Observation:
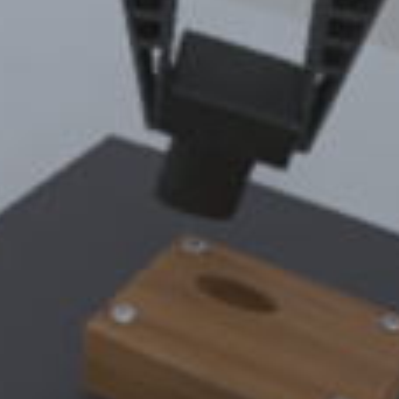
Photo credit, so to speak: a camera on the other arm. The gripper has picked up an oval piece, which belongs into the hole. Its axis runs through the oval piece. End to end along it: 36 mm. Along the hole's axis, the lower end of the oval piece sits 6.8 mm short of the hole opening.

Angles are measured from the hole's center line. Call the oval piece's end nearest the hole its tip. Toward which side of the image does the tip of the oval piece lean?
Left

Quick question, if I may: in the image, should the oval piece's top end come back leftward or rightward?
It should come back 13° leftward.

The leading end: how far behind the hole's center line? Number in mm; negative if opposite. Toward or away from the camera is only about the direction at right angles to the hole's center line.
21

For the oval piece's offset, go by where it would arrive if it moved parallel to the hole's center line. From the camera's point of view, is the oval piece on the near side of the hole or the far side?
The far side.

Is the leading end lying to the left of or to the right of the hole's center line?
left

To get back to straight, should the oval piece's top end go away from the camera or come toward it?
Away

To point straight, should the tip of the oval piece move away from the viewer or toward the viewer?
toward

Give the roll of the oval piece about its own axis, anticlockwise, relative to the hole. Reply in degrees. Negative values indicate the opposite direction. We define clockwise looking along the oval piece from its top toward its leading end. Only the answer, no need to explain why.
24

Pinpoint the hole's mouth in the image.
x=235, y=293

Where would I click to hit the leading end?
x=192, y=207

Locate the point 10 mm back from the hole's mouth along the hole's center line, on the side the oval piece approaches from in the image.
x=240, y=254

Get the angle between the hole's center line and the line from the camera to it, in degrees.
52°

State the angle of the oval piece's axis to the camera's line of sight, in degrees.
53°

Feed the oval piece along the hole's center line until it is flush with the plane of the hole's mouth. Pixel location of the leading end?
x=190, y=232

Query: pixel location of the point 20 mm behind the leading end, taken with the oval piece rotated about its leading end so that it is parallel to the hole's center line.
x=198, y=127

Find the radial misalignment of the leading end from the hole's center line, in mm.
23 mm
